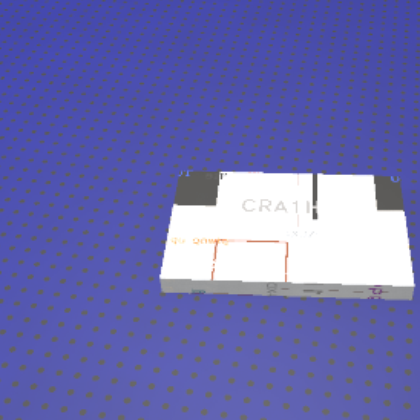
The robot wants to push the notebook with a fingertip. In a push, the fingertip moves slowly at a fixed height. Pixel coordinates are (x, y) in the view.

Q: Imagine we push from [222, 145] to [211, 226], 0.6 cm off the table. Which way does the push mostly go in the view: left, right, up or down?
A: down

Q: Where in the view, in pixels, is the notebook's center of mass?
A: [287, 230]

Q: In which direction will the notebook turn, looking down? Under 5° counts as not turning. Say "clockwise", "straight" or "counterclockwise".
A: counterclockwise
